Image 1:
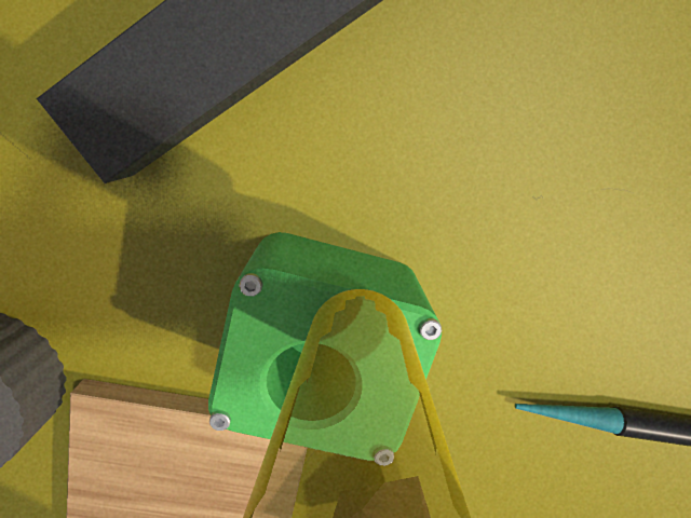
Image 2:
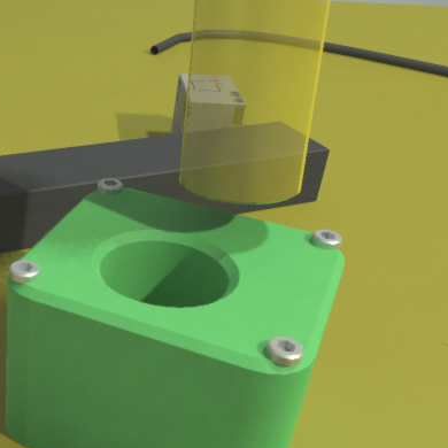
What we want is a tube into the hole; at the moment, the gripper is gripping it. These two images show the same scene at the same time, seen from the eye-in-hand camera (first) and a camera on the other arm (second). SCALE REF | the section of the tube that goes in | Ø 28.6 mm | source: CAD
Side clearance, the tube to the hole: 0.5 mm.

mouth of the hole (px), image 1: (310, 386)
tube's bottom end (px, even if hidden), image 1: (359, 336)
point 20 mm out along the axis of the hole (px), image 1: (307, 427)
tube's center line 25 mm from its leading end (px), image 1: (359, 373)
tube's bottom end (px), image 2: (238, 187)
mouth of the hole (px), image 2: (164, 265)
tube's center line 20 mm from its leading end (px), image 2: (248, 105)
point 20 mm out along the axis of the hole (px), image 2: (176, 186)
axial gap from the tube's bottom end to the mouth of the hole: 10.7 mm
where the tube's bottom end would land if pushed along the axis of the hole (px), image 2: (230, 225)
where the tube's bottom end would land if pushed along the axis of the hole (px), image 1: (357, 320)
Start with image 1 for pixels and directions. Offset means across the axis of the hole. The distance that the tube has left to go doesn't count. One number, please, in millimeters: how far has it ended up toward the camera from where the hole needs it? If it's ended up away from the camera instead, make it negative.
+23.7 mm
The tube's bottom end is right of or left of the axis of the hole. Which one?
right
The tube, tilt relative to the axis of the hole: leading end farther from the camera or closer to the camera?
farther
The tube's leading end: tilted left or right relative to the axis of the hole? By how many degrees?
3.4 degrees right
